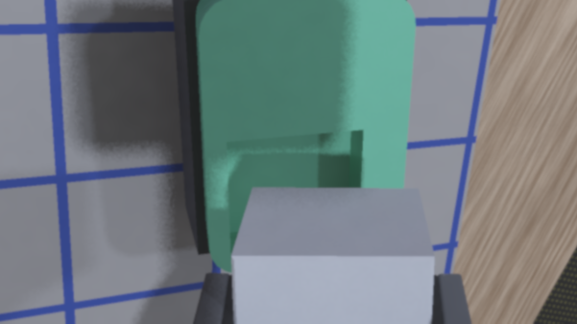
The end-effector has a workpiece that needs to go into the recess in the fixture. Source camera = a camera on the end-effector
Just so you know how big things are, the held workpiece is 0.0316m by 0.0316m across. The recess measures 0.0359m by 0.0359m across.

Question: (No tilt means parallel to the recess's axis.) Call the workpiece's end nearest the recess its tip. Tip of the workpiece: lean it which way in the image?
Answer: Left

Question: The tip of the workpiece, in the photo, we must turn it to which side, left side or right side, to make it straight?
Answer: left

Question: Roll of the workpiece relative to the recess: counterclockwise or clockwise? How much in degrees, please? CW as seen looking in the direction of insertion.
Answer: 0.6° counterclockwise

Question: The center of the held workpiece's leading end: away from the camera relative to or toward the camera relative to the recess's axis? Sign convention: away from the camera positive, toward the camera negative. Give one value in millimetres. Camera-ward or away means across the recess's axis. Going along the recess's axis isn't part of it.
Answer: -14.2

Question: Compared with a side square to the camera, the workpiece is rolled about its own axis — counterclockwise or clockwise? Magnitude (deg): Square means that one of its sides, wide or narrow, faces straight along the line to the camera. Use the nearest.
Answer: 1.3° counterclockwise

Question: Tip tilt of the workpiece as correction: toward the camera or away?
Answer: As correction, the tip should be tilted 10.3° toward the camera.

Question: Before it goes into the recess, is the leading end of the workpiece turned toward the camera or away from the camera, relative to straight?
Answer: away

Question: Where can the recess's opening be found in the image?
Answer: [296, 195]

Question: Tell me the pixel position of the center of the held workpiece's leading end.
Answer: [335, 260]

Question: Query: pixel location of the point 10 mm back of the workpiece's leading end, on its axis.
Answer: [334, 289]

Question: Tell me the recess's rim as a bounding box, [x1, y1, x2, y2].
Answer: [226, 129, 363, 259]

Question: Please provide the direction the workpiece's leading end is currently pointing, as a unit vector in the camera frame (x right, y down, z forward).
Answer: [-0.01, -0.26, 0.96]

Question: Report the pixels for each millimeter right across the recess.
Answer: 3.8

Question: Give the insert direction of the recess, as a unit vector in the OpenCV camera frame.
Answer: [-0.26, -0.36, 0.90]

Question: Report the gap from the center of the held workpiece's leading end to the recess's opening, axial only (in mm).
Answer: 47.2

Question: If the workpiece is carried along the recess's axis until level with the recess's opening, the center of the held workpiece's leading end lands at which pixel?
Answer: [292, 147]

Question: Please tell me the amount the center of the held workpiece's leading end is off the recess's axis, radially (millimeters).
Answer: 14.5
